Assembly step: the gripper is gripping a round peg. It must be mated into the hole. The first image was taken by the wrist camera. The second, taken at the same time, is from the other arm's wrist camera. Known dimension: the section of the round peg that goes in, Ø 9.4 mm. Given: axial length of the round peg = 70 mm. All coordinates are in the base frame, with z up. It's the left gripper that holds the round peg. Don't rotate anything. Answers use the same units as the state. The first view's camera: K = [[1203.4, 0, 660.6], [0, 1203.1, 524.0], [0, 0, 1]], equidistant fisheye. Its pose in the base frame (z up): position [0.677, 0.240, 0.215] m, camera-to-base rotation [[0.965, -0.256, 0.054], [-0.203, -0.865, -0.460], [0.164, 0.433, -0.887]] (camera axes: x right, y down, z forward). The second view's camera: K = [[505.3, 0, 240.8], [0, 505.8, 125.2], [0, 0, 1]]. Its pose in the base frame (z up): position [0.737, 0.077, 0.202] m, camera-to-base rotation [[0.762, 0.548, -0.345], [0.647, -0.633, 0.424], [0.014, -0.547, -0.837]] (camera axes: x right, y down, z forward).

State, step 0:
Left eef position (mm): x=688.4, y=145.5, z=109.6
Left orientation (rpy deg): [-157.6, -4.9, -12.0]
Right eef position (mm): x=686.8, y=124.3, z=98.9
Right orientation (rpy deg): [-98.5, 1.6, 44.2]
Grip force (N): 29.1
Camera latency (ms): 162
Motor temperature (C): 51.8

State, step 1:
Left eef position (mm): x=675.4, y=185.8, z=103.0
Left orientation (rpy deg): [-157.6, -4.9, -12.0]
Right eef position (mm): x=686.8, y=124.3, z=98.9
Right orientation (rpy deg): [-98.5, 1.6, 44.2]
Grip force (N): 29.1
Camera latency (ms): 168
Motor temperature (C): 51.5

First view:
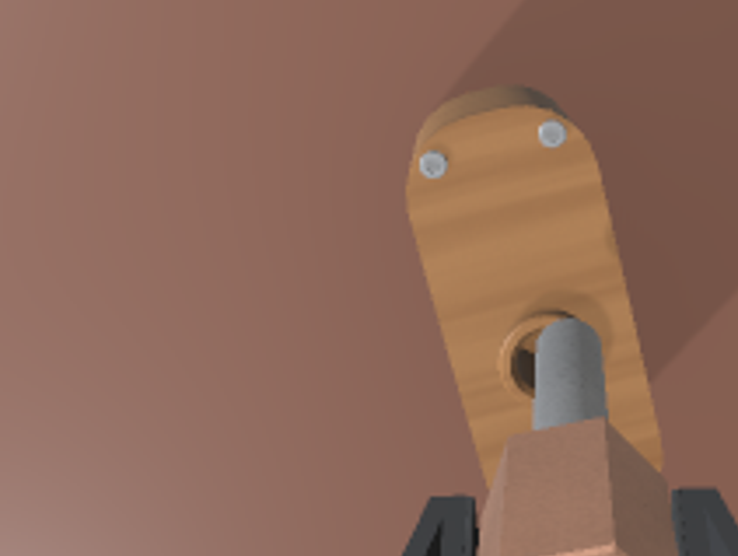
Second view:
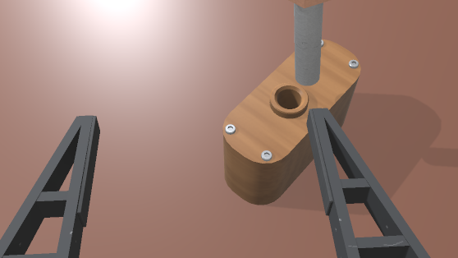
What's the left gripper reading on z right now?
103.0 mm
